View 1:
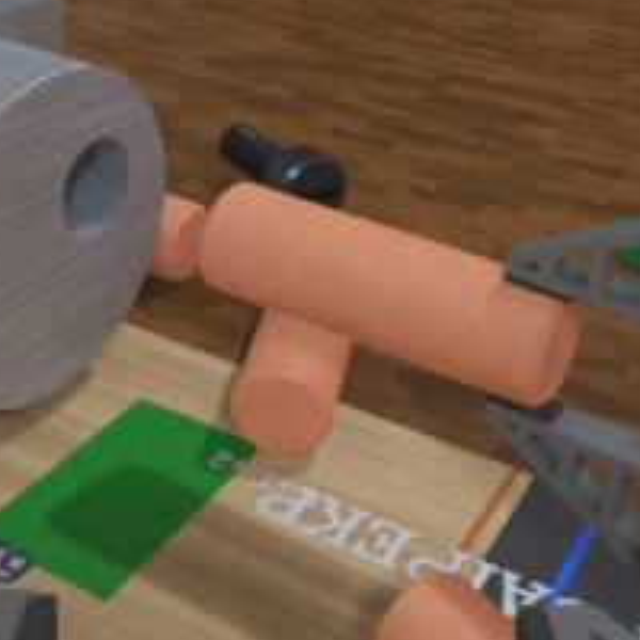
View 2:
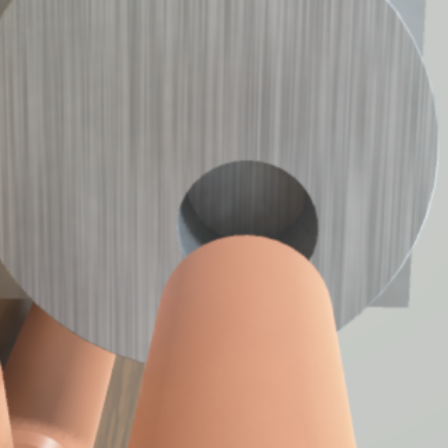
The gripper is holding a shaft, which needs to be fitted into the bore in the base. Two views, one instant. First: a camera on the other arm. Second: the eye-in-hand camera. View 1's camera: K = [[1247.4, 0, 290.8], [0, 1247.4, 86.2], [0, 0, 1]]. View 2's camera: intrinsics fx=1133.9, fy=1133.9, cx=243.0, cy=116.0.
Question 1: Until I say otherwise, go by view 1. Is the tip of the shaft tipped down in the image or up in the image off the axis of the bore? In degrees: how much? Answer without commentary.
0°
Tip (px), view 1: (226, 232)
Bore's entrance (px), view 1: (97, 187)
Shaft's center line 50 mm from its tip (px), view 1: (406, 295)
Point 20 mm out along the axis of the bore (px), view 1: (157, 208)
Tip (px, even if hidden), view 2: (245, 313)
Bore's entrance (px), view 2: (247, 228)
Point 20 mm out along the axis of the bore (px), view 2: (246, 265)
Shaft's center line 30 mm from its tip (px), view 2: (243, 401)
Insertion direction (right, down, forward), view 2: [0.01, -0.22, 0.98]
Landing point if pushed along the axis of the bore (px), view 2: (247, 229)
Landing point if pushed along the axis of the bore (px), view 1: (97, 187)
